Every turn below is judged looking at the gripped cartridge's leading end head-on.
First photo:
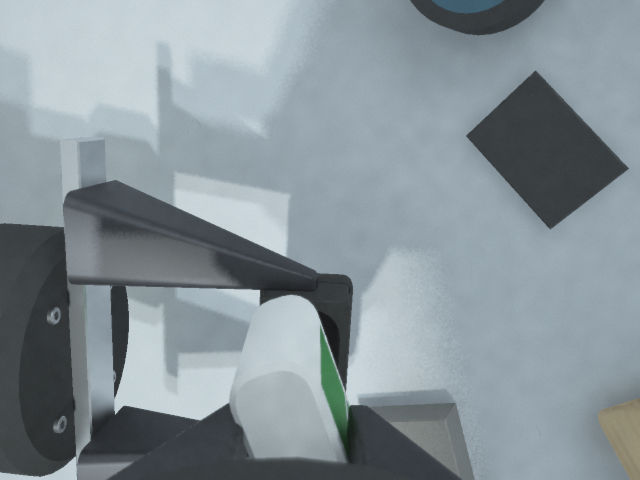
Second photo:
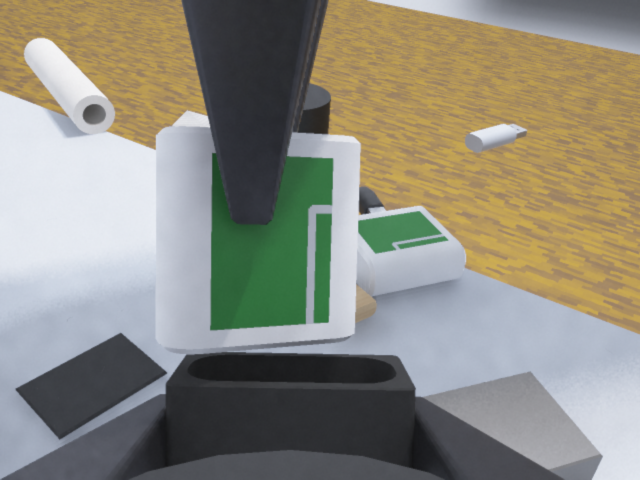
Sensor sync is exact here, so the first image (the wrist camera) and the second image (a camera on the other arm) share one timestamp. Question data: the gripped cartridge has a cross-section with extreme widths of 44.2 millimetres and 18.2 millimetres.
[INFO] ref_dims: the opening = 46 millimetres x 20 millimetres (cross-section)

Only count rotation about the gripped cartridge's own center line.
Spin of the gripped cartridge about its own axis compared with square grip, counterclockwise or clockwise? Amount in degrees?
clockwise, 22 degrees
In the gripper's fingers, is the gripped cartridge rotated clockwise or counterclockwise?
clockwise
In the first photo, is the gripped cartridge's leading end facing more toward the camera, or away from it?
away
